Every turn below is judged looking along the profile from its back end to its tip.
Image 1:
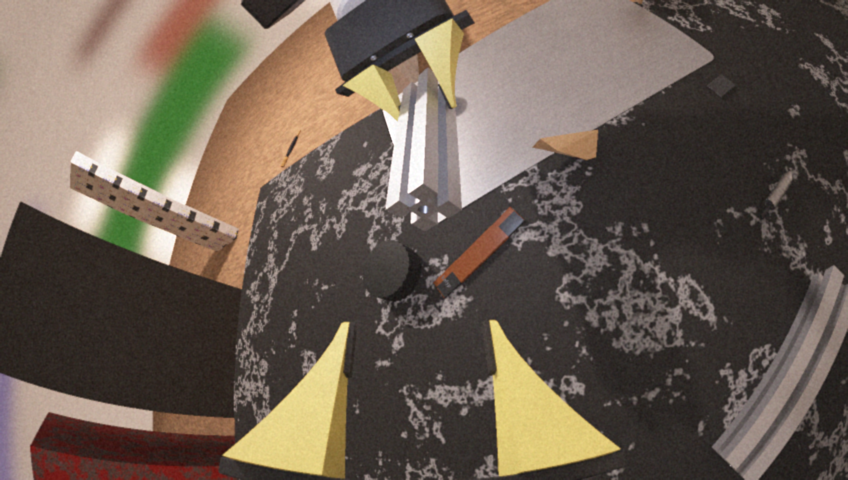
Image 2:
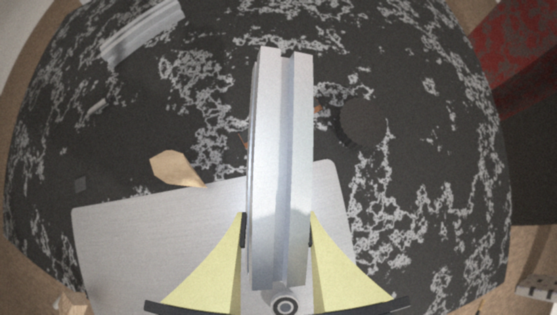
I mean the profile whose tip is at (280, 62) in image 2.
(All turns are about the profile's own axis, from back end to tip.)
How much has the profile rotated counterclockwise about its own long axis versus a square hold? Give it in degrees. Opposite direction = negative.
-14
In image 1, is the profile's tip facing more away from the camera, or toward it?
toward
